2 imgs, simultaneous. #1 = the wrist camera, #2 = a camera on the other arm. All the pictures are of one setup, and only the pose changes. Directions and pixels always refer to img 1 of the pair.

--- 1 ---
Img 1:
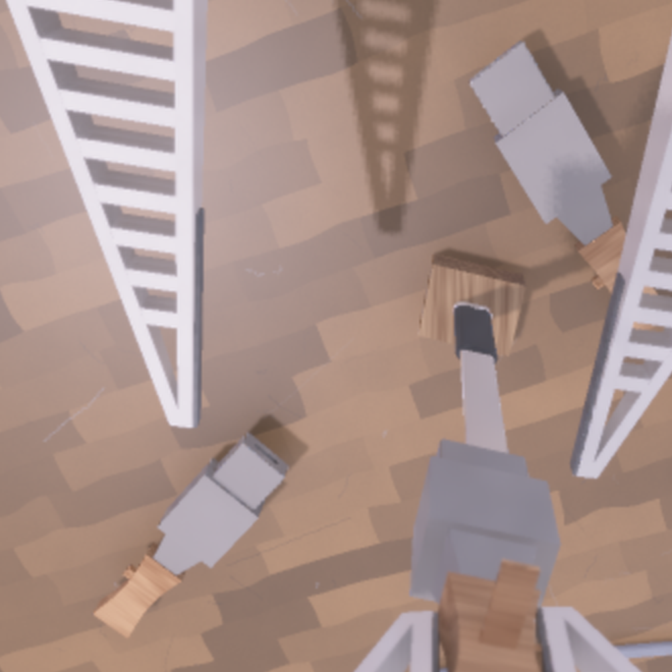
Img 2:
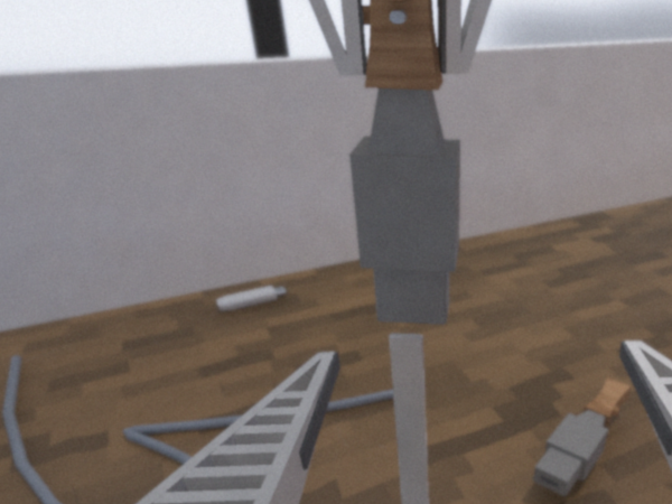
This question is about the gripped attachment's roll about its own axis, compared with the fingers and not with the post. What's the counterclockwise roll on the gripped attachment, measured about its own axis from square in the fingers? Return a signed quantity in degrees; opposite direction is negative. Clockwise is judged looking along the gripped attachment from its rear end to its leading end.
-15
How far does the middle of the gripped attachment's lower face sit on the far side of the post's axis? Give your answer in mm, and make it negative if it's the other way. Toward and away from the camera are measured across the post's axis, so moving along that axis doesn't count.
-0.5
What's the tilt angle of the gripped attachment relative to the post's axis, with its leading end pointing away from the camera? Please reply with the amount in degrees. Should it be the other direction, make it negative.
0
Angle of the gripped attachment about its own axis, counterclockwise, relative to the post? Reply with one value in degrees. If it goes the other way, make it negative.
-1
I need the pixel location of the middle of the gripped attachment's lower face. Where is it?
(477, 471)
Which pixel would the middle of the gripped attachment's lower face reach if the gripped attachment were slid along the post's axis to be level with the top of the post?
(476, 458)
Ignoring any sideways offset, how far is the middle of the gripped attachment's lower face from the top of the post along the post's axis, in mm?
5.7 mm

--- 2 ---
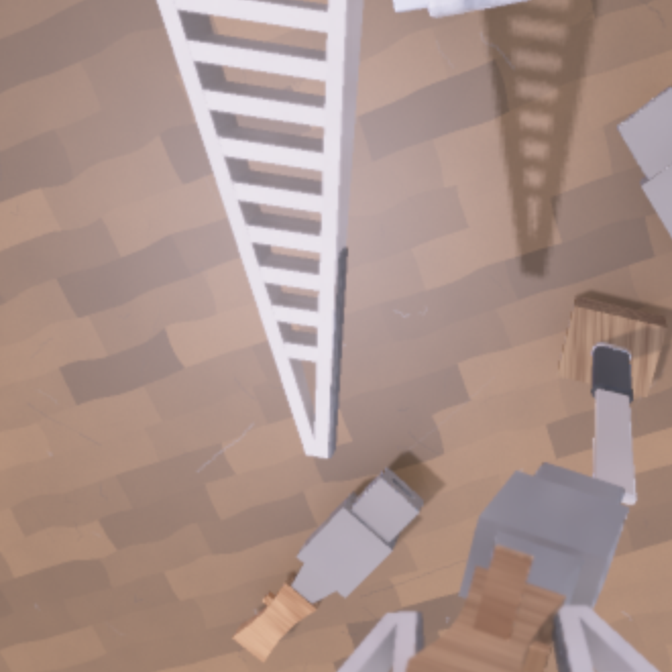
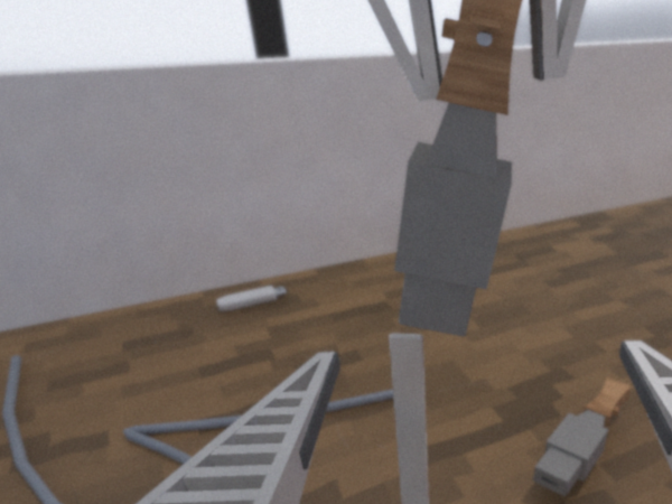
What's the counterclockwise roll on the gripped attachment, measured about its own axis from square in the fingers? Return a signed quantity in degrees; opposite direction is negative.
-15
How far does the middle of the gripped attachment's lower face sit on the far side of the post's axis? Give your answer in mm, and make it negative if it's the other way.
-1.3
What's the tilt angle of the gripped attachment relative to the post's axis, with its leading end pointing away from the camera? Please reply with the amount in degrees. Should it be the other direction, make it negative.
3
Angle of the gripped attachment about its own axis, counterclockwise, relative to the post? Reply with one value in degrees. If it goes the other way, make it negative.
-1
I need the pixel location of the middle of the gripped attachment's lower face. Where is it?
(577, 497)
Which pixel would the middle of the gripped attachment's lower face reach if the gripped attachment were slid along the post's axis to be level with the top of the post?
(577, 489)
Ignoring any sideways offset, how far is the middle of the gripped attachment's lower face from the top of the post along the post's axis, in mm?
4.0 mm

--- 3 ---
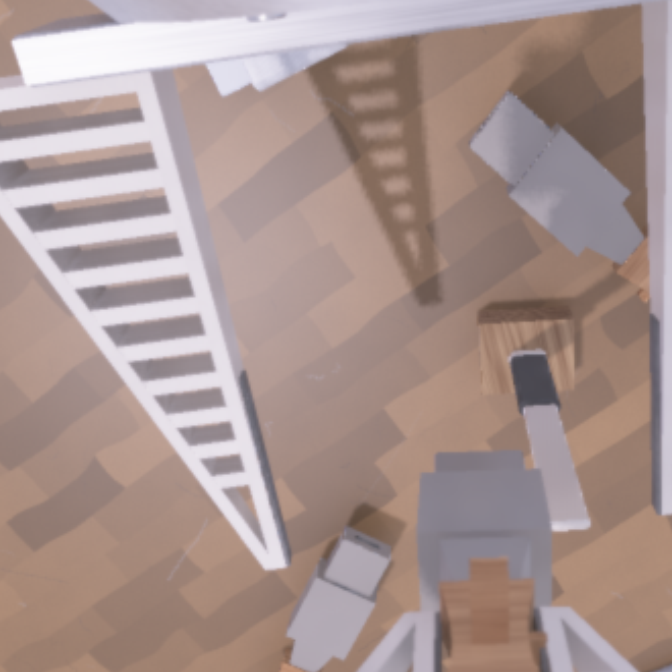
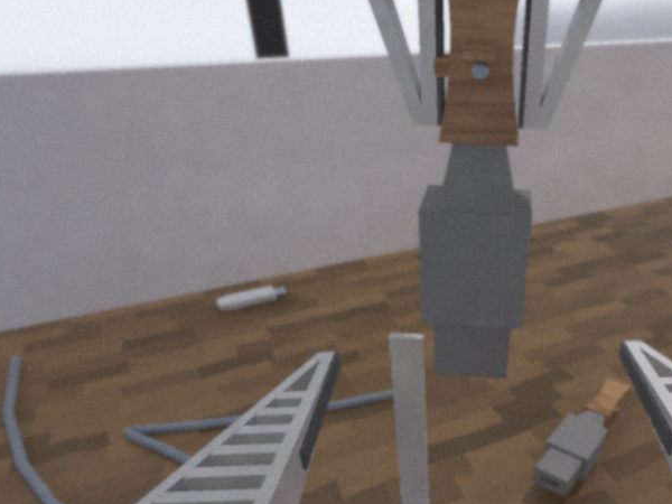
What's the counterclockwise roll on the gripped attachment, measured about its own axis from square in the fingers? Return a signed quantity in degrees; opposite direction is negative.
0
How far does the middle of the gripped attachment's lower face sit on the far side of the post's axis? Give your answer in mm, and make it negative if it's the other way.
-12.6
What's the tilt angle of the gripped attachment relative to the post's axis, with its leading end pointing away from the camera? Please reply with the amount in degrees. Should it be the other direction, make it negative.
0
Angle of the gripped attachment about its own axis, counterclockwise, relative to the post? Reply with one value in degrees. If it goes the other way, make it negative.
-1
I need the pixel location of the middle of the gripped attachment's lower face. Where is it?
(479, 475)
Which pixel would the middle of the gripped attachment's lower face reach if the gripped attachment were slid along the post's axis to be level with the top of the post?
(479, 474)
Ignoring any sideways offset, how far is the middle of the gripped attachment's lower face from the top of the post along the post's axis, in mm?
0.2 mm

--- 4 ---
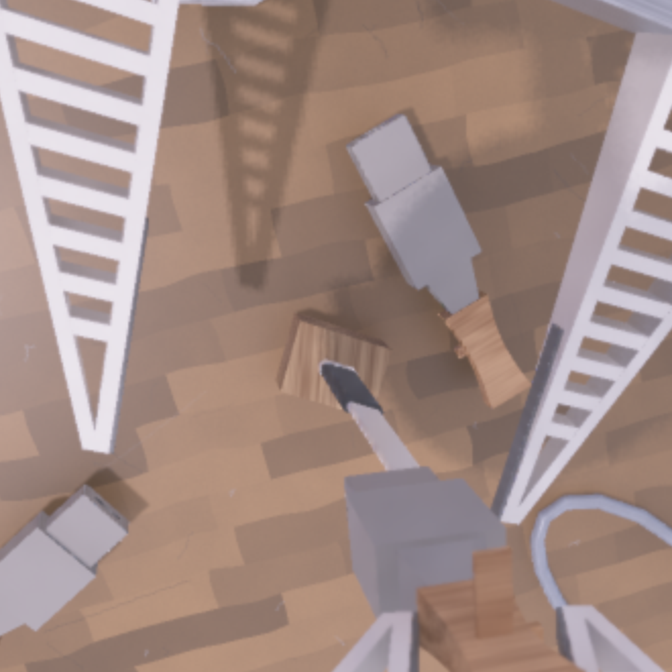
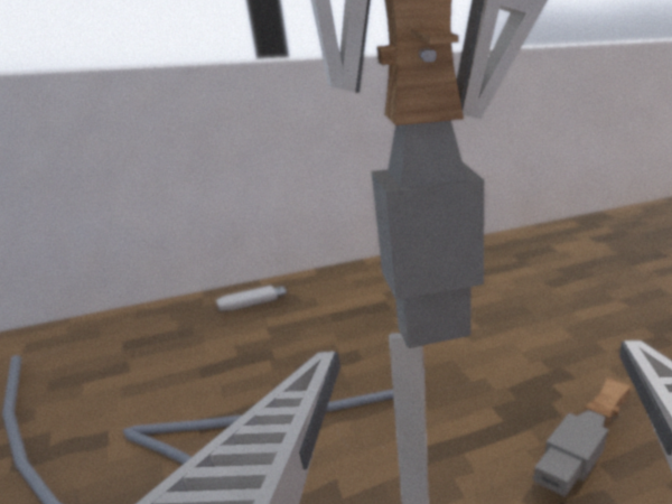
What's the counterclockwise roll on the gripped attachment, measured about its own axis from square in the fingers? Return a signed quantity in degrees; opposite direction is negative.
0
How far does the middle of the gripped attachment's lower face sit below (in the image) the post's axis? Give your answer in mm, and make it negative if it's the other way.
-1.4
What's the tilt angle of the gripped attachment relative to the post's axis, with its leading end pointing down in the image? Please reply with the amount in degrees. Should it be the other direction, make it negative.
-1
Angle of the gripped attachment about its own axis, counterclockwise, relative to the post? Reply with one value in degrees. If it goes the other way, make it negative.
22
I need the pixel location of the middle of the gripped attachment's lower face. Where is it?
(388, 495)
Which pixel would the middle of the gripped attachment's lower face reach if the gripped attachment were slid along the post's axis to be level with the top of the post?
(388, 494)
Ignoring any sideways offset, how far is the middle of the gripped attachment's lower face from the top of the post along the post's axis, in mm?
0.4 mm
